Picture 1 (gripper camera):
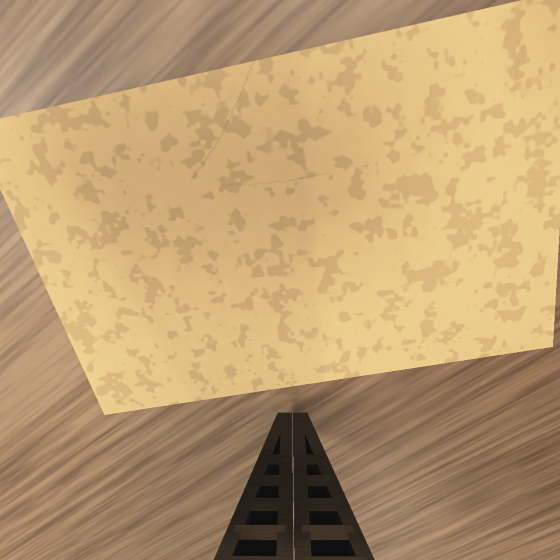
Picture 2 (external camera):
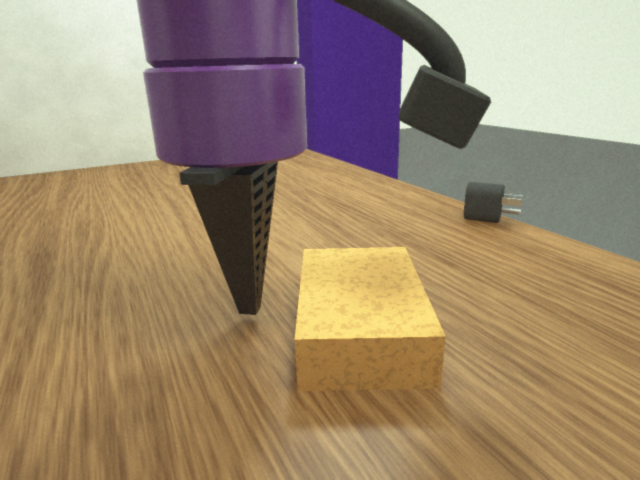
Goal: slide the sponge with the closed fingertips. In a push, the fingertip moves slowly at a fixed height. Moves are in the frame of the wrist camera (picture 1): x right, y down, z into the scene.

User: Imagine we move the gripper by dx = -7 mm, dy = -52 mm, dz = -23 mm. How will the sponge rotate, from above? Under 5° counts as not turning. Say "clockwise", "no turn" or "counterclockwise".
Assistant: clockwise

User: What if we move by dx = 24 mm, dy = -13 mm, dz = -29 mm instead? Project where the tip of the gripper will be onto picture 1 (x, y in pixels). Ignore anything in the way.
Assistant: (391, 410)

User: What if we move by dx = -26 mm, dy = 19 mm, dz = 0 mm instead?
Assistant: (210, 487)
